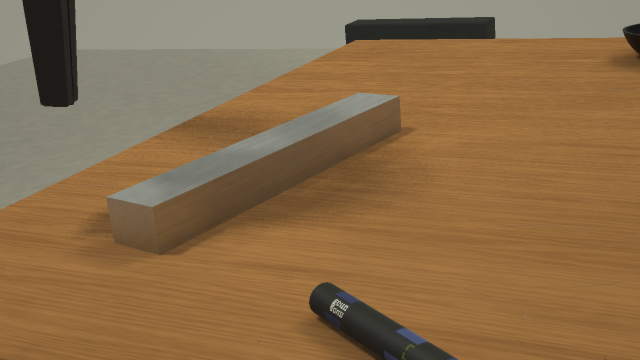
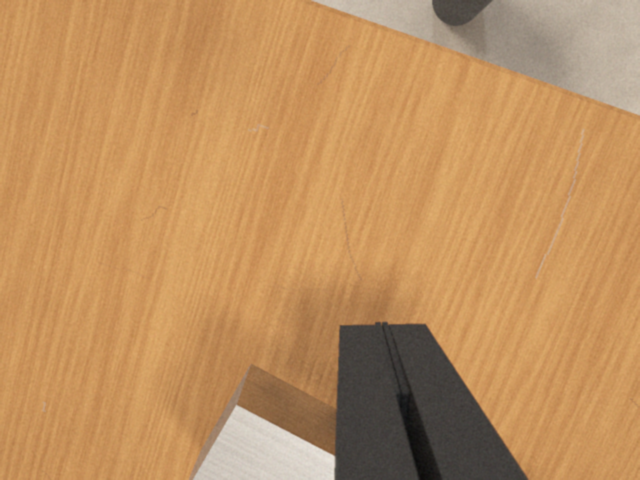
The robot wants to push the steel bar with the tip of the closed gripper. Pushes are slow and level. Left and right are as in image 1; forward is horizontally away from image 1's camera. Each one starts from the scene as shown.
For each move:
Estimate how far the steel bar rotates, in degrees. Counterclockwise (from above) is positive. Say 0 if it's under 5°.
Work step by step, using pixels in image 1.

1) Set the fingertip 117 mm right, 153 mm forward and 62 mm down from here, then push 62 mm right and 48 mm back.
Center of mass: (278, 158)
Path: (272, 121) to (349, 131)
Looking along the push, its line passes 71 mm left of the center of mass.
Pushing on the left turns it clockwise.
Answer: -17

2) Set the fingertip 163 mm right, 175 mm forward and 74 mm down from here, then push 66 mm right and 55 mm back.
Center of mass: (278, 158)
Path: (328, 124) to (414, 135)
Looking along the push, its line passes 115 mm left of the center of mass.
Pushing on the left turns it clockwise.
Answer: -25
